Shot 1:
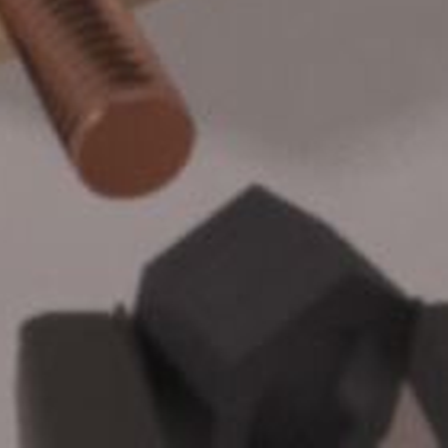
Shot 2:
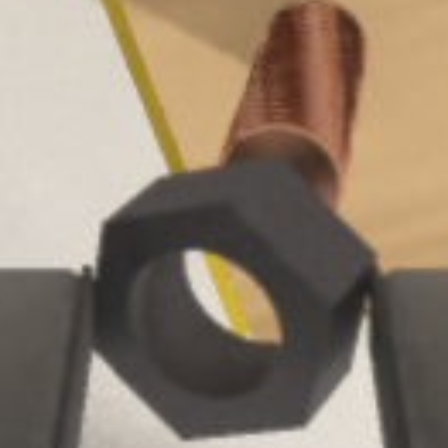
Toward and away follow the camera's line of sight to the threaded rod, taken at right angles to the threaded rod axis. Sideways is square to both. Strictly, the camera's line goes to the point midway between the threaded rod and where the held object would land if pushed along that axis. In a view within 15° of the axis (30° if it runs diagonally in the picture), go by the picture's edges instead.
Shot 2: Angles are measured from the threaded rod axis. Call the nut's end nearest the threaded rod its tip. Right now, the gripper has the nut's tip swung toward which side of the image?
Right
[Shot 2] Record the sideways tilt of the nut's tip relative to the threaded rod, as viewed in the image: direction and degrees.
Right, 16°
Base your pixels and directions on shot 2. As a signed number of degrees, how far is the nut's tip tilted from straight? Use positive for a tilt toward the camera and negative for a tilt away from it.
+4°
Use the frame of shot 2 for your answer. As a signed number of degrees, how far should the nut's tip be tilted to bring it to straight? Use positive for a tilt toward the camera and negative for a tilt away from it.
-4°
